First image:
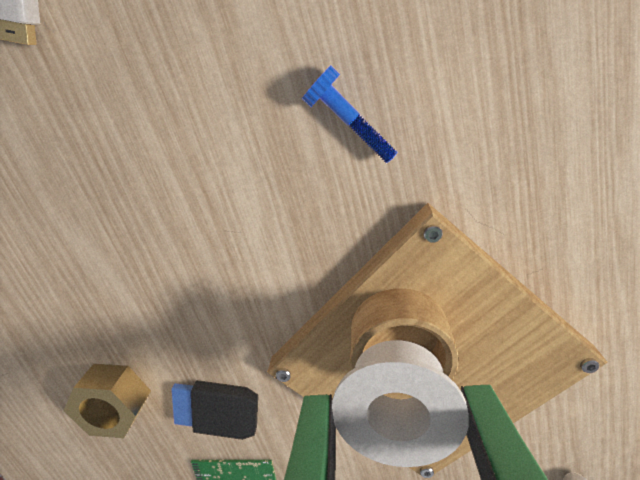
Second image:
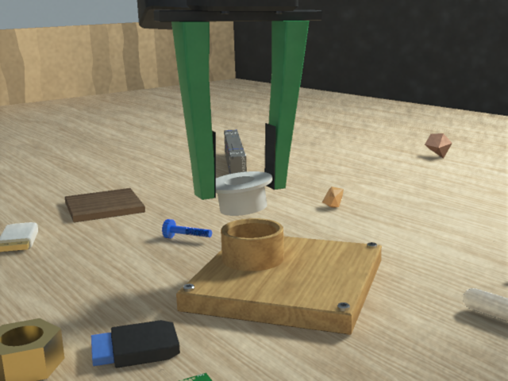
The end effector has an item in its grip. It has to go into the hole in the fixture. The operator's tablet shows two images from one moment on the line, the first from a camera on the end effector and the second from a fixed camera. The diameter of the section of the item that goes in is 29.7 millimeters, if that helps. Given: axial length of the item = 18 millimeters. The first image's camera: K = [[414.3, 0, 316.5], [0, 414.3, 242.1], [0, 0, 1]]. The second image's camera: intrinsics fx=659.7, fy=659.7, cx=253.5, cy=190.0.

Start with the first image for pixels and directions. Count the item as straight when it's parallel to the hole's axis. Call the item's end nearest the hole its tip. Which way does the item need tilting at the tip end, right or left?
Left
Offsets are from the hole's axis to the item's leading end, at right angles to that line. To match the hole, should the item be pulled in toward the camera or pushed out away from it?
Pushed out
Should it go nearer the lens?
No
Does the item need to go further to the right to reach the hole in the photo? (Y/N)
Y
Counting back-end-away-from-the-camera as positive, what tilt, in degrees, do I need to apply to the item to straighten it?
4 degrees
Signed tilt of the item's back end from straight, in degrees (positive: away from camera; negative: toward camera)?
-4°
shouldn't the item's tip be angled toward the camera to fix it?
yes
